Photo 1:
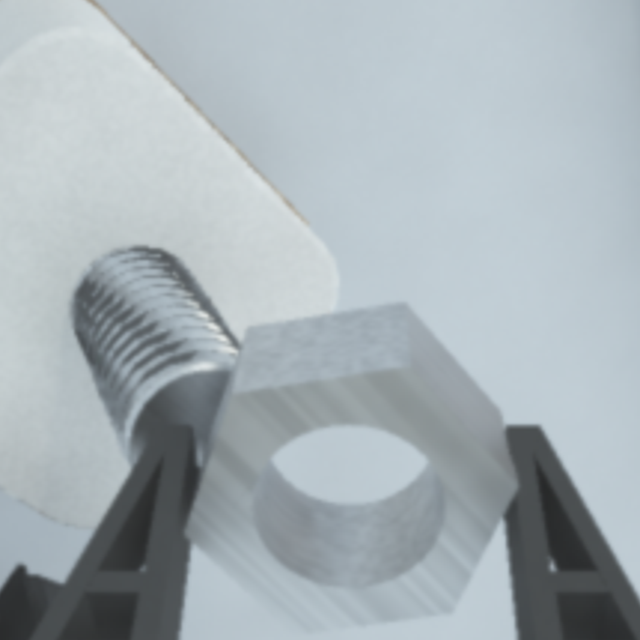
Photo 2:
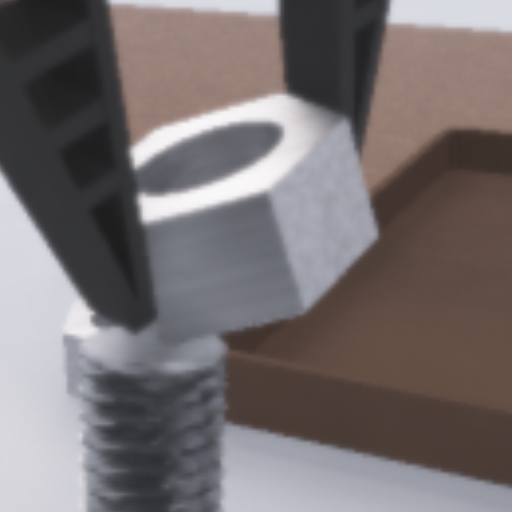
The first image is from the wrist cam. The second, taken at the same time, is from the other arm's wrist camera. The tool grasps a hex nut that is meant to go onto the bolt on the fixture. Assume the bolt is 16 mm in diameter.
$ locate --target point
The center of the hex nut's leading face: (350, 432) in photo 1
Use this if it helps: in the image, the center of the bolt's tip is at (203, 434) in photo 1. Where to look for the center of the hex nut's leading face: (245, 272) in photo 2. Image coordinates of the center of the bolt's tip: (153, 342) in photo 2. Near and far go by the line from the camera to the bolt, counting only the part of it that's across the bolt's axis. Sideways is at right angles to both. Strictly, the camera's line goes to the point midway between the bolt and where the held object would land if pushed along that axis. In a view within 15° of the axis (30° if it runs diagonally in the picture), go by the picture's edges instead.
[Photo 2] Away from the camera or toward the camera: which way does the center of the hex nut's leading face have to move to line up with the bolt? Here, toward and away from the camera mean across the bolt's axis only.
Toward
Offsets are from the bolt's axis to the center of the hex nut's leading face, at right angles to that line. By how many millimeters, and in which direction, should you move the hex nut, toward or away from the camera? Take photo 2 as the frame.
9.1 mm toward the camera
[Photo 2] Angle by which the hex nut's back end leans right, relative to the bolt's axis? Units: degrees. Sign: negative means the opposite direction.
-19
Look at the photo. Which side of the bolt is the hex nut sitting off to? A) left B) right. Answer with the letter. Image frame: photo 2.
B
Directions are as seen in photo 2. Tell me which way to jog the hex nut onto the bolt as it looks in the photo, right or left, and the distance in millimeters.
Left, 9.6 millimeters
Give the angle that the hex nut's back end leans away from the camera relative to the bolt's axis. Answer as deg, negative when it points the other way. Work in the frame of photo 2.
-13
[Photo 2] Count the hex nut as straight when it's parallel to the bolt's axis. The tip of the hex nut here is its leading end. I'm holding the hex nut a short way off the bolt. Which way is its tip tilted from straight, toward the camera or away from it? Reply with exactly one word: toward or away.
away
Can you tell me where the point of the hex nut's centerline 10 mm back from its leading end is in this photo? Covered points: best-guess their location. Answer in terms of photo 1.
(349, 487)
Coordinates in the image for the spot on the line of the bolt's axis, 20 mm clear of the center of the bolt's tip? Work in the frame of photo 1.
(269, 558)
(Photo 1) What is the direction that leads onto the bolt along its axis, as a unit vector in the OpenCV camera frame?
[-0.39, -0.50, 0.77]
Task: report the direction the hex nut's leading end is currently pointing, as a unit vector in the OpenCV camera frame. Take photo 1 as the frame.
[0.00, -0.48, 0.88]
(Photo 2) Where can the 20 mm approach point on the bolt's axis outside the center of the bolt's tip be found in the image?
(153, 143)
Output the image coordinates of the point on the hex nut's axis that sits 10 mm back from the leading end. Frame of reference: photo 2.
(216, 188)
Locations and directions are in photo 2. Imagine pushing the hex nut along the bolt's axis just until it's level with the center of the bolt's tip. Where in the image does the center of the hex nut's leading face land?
(243, 321)
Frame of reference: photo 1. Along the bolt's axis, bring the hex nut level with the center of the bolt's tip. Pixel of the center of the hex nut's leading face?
(329, 404)
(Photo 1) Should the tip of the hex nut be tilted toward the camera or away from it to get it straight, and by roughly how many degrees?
Toward the camera, 14°
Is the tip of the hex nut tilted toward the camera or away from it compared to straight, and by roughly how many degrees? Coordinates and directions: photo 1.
Away from the camera, 14°
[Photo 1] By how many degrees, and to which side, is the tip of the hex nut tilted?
19° to the right
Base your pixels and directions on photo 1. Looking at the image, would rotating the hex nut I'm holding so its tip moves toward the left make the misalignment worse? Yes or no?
No
